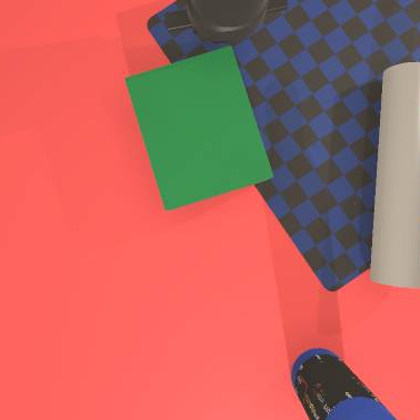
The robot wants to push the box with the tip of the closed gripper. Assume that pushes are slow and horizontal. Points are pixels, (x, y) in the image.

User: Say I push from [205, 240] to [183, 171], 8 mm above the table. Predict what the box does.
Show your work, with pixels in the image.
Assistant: In the image, it goes mostly up.
The center of mass is at [198, 132].
The push's line passes left of the center of mass.
Pushing up, left of the center of mass, turns it clockwise.
Answer: It slides, and turns clockwise by about 10° (seen from above).
